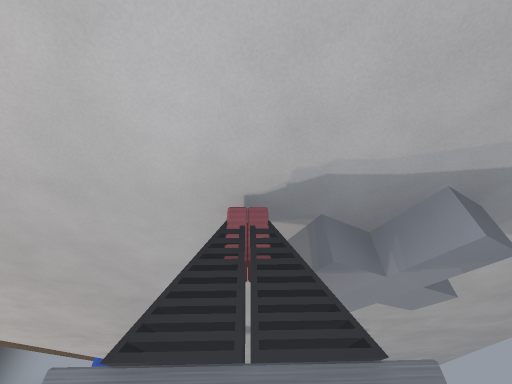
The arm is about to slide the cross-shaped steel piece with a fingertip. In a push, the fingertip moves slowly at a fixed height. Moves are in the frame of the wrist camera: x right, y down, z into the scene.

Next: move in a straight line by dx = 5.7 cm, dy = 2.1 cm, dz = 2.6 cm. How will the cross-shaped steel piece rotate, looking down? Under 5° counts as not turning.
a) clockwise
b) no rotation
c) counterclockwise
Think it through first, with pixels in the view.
The push goes from [247, 220] to [356, 254].
In the view, it goes mostly right.
The center of mass is at [373, 269]. Projected to the push's height, it's at [369, 258].
The push's line passes through the center of mass.
Pushing right, through the center of mass, slides it with almost no turn.
Answer: b
